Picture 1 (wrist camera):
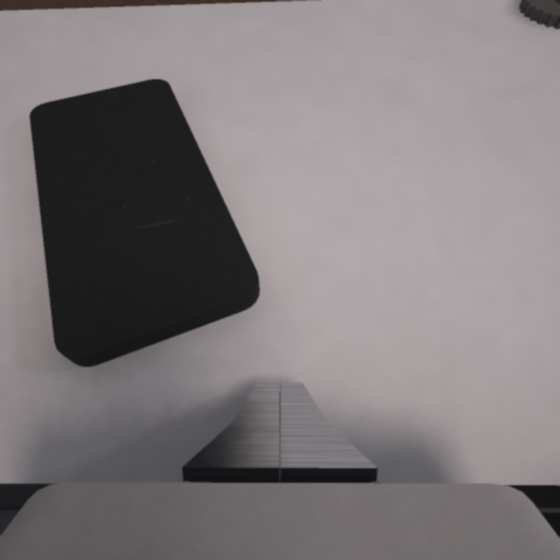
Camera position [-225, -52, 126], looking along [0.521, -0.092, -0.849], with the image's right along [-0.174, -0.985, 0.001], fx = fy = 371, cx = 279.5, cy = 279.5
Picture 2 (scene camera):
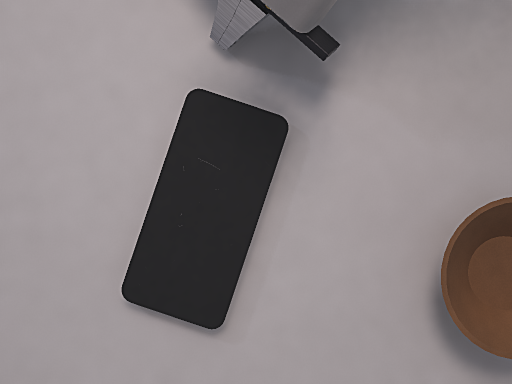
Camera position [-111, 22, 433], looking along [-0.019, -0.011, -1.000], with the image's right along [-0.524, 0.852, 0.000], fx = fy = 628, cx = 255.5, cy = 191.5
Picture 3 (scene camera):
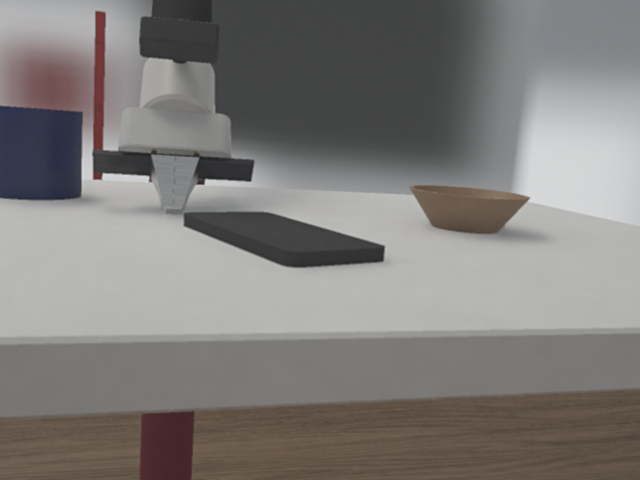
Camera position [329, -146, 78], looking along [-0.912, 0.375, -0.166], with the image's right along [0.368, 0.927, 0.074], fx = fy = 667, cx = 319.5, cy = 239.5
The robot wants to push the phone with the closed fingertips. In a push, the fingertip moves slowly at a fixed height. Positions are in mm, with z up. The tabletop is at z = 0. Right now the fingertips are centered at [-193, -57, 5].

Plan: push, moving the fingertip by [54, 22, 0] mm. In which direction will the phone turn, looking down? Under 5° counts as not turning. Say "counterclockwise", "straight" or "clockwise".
straight
